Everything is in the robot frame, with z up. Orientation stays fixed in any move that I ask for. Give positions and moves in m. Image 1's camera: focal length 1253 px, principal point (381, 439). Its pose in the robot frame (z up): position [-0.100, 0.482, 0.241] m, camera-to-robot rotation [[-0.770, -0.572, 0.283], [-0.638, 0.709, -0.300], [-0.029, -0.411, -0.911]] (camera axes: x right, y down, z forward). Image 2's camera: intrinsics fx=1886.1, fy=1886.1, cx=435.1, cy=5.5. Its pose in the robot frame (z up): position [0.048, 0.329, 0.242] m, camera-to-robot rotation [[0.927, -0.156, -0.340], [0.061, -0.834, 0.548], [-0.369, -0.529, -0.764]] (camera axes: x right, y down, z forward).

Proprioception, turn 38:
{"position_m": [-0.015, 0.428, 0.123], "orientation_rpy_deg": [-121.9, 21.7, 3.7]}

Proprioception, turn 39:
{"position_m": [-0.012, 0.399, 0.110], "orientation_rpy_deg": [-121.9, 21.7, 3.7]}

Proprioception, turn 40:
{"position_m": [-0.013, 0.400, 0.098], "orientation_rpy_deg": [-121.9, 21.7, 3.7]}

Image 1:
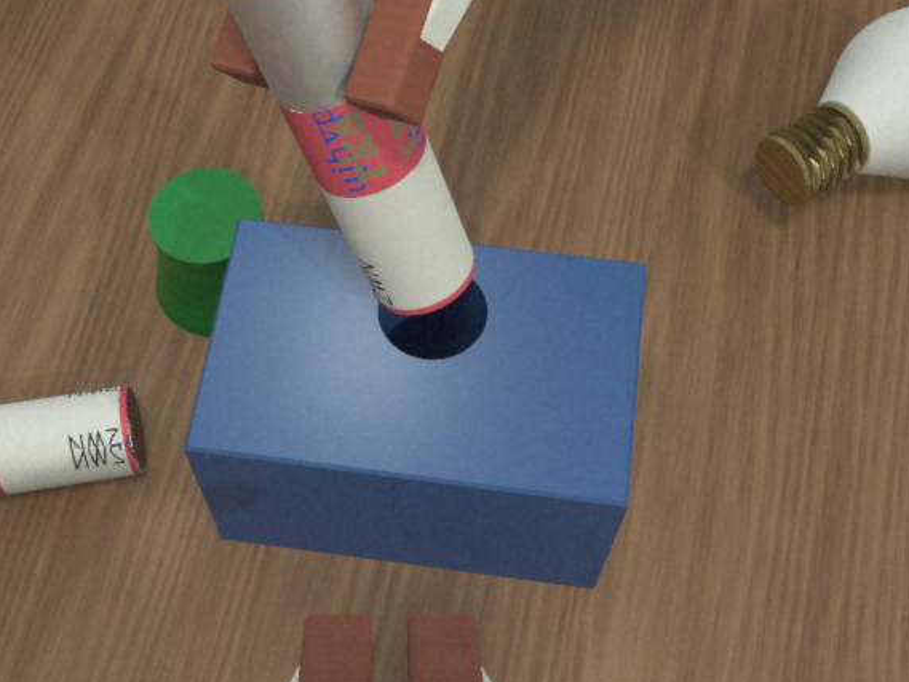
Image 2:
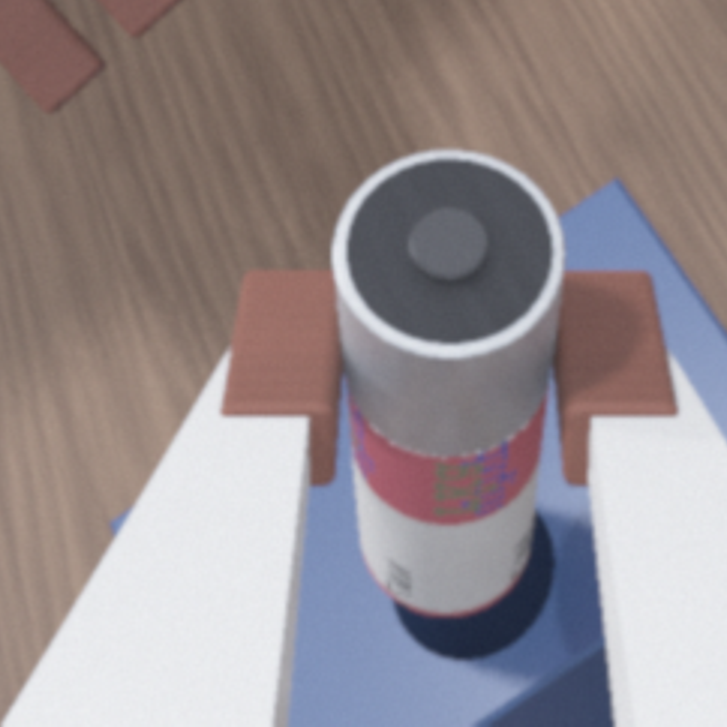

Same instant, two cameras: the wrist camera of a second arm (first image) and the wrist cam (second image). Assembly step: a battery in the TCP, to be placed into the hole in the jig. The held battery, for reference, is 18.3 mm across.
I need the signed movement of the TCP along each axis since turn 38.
[0.002, -0.028, -0.025]
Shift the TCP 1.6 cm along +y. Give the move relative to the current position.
[0.000, 0.016, 0.000]
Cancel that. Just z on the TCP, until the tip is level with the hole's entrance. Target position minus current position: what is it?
[0.000, 0.000, -0.011]
